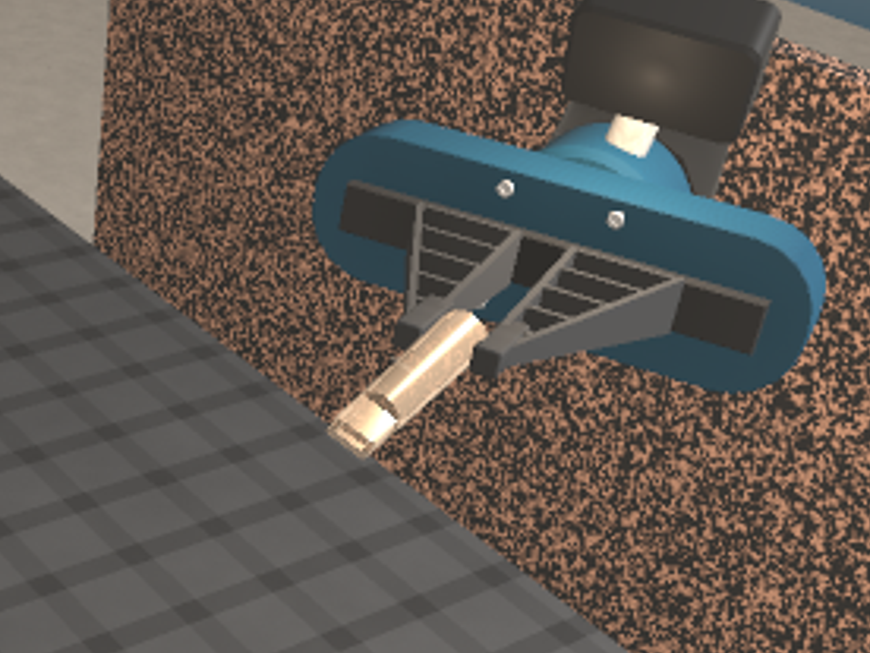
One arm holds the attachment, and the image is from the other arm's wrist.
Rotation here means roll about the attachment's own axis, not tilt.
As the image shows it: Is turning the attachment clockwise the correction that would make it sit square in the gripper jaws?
No
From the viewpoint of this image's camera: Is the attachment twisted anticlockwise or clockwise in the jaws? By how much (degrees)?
19 deg clockwise
